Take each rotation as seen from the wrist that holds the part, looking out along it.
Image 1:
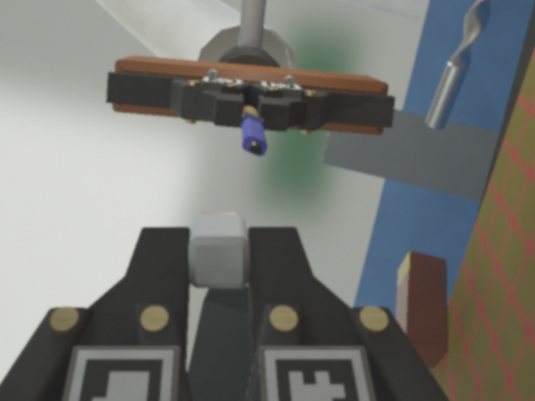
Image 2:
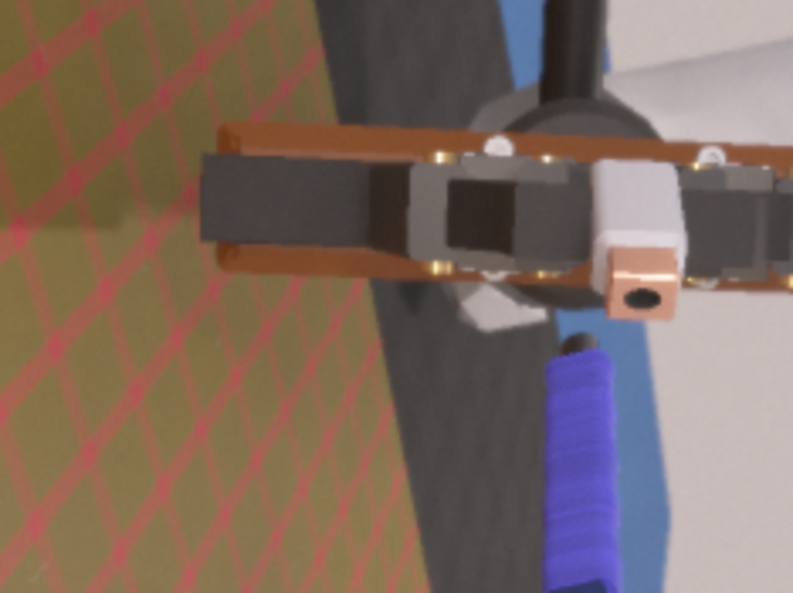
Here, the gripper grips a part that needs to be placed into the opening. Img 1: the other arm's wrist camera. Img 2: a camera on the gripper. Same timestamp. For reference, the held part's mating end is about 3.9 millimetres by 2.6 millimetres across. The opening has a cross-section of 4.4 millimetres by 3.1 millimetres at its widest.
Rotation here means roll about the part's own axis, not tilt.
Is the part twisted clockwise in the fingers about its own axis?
no
